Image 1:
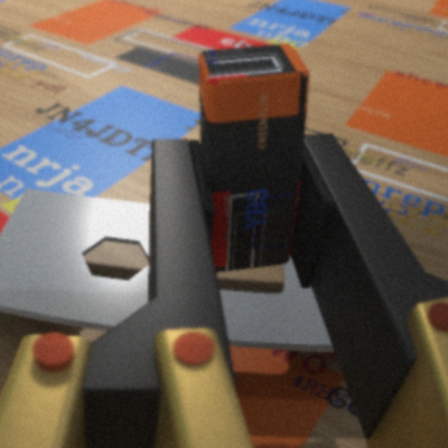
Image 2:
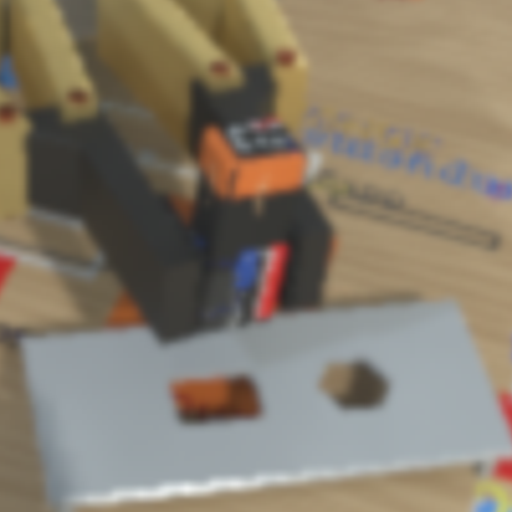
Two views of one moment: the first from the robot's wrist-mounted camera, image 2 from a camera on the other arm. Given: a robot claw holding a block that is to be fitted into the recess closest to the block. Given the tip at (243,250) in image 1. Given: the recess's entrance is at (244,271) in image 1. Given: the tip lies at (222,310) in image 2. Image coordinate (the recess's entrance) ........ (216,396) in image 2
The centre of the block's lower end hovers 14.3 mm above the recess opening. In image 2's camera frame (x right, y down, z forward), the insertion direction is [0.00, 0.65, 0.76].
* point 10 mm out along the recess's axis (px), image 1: (251,237)
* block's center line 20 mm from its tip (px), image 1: (249,167)
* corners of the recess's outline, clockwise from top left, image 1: (207,248), (283,254), (285,294), (202,288)
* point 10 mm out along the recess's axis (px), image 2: (221,362)
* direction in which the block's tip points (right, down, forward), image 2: [-0.06, 0.70, 0.71]
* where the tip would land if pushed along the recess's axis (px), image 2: (216,361)
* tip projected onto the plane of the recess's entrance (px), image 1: (234,300)

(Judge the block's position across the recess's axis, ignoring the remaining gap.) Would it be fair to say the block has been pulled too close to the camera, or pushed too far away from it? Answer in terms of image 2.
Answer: pushed

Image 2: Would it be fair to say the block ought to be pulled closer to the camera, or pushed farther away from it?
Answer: pulled

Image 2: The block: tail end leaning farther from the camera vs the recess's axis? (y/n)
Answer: yes

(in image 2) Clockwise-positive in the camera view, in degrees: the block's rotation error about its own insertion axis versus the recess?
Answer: -12°

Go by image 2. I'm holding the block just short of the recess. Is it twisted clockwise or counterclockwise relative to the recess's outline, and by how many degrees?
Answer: Counterclockwise, 12 degrees.

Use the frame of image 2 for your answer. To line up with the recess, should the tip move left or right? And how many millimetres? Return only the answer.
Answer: 1.0 mm right

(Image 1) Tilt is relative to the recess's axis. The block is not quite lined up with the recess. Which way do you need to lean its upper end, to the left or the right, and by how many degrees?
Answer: To the right, 4°

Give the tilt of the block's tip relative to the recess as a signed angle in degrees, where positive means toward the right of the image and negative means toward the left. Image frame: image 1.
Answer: +4°
